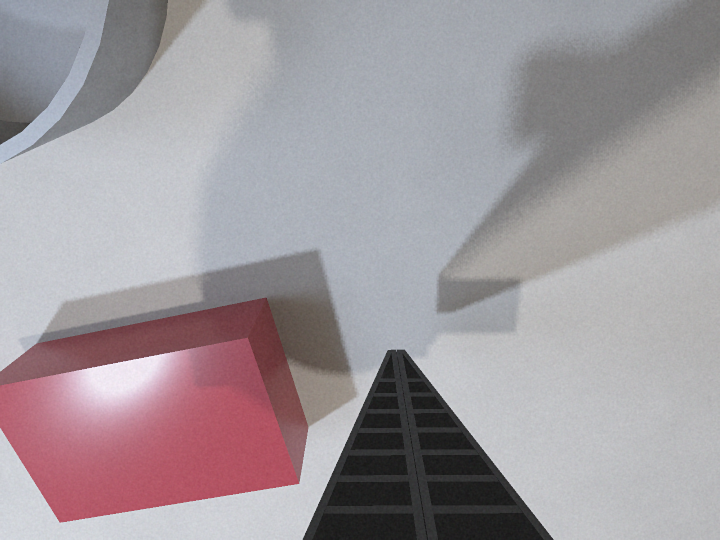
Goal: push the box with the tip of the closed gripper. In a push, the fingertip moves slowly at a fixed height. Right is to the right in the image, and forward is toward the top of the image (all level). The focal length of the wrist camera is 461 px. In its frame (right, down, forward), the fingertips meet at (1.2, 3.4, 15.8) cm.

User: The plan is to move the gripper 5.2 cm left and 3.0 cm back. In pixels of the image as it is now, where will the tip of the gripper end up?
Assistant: (252, 438)

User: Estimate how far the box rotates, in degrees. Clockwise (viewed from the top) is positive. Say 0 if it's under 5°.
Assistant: 10

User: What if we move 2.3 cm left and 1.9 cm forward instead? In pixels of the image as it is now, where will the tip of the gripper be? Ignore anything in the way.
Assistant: (328, 318)

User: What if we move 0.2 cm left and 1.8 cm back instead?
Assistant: (388, 411)

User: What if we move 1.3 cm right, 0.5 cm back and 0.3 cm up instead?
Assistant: (435, 385)

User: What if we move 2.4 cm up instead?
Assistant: (401, 414)

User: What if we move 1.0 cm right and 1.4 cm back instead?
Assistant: (422, 403)
